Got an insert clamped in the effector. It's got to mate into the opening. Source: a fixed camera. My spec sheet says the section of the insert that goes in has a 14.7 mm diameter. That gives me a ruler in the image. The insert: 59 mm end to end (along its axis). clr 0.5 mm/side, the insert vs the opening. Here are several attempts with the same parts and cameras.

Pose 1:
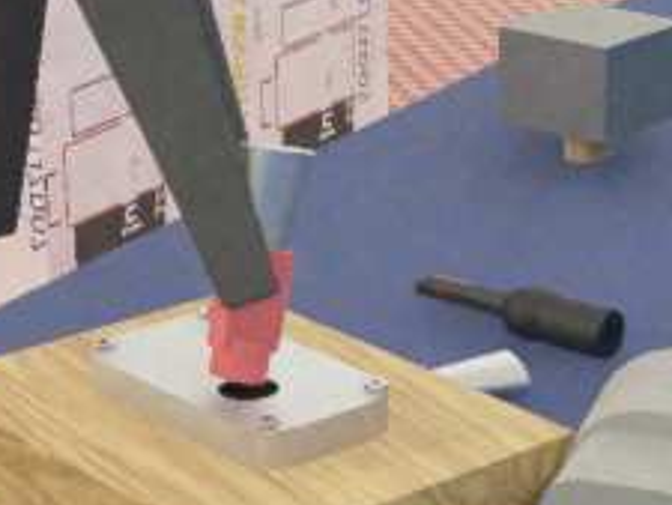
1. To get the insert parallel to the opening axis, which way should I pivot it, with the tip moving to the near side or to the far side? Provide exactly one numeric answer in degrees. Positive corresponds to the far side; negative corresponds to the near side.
12

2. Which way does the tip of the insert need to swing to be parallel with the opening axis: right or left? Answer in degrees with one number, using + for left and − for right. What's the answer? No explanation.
-12

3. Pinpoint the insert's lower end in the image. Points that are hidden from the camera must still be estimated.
(237, 377)

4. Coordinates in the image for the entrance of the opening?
(248, 388)

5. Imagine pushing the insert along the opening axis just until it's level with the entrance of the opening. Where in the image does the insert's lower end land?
(237, 388)

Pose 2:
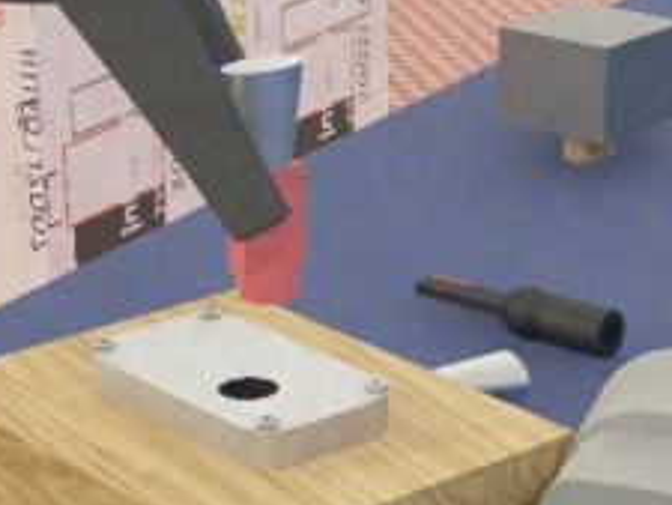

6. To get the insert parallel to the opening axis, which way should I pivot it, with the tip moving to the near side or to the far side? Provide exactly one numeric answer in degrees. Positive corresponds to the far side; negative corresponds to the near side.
0

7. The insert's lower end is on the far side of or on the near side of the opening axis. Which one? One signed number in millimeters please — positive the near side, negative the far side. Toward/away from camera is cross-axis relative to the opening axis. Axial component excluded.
4.1

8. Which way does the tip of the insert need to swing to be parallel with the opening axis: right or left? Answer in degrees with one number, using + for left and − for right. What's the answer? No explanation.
0

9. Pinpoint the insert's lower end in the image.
(268, 295)

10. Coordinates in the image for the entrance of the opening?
(248, 388)

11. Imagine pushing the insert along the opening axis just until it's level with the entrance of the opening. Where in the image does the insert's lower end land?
(271, 394)

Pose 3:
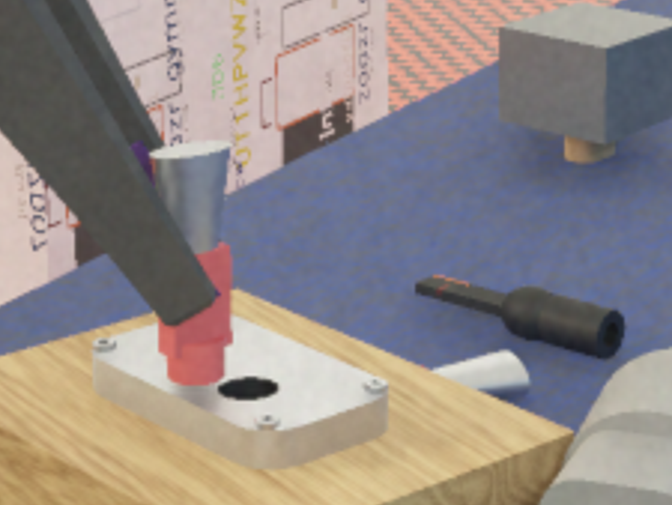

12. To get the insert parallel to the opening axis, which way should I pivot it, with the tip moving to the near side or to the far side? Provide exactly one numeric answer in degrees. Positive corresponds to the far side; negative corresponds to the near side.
3

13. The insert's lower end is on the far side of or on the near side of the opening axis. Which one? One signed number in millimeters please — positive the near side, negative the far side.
-1.9

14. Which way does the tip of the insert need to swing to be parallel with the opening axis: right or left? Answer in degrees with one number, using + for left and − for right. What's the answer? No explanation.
-1

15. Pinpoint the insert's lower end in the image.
(196, 376)

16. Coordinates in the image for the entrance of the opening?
(248, 388)

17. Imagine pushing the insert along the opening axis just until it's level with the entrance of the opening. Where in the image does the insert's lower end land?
(196, 387)
